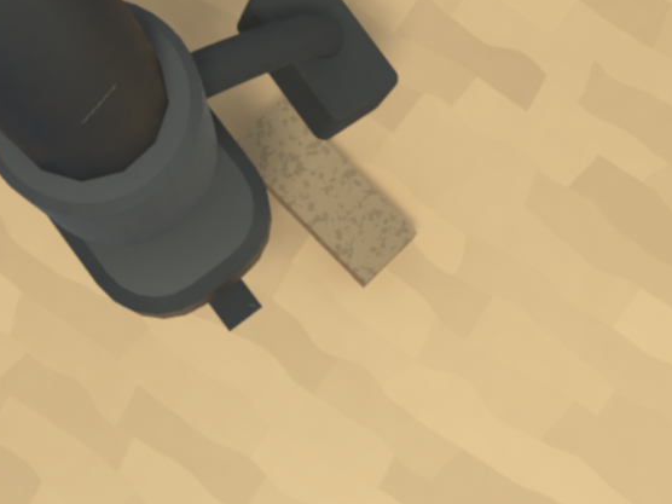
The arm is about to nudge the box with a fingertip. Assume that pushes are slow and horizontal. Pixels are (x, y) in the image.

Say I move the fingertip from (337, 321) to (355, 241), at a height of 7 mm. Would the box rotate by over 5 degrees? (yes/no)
yes
